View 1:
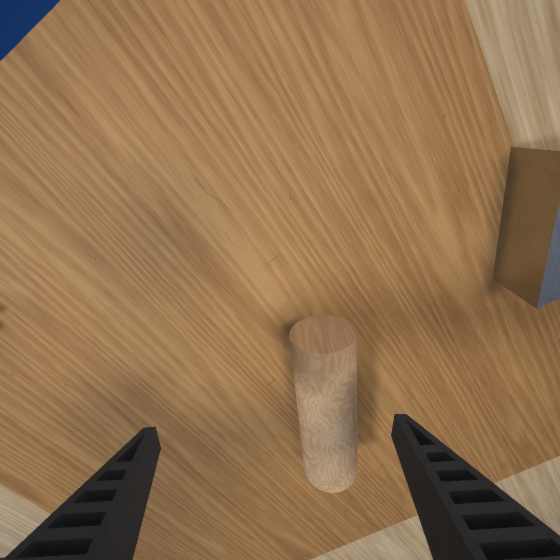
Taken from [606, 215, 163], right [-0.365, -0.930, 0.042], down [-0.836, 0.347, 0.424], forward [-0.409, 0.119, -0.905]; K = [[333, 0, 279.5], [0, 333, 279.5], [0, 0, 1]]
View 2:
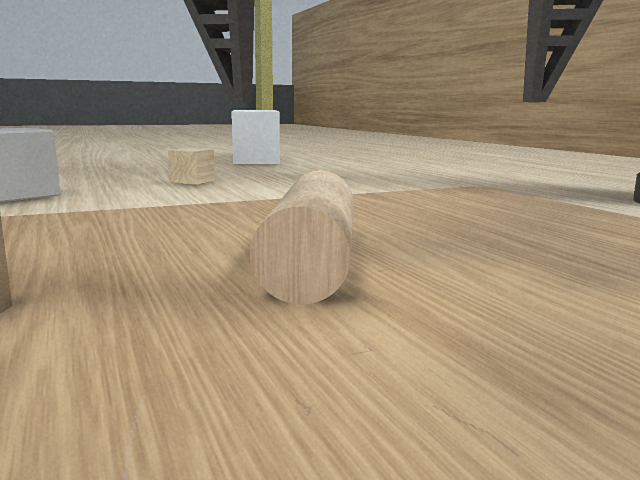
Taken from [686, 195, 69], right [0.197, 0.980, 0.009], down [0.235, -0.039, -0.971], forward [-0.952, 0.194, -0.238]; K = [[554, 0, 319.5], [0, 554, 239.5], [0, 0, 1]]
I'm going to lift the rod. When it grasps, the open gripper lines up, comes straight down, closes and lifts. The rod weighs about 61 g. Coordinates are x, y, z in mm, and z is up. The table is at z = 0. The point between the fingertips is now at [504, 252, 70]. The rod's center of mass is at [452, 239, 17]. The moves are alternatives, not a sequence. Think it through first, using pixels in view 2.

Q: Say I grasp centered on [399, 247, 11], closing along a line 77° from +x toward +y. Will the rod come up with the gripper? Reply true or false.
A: Open fingertips: [223, 213] and [394, 216]
Their height above the table: 11 mm
Way in: clear.
The fingers overlap it by 24 mm from their tips.
Width at the pads: 34 mm
Once gripped, the pads press on it head-on.
Weight: about 61 g
Center of mass: [312, 224], 52 mm horizontally from the middle of where it's gripped
The pads can hold that.
Answer: true

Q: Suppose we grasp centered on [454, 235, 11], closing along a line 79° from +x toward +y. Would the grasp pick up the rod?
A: Open fingertips: [199, 240] and [409, 242]
Their height above the table: 11 mm
Way in: clear.
The fingers overlap it by 24 mm from their tips.
Width at the pads: 35 mm
Once gripped, the pads press on it head-on.
Weight: about 61 g
Center of mass: [312, 224], 2 mm horizontally from the middle of where it's gripped
The pads can hold that.
Answer: Yes.
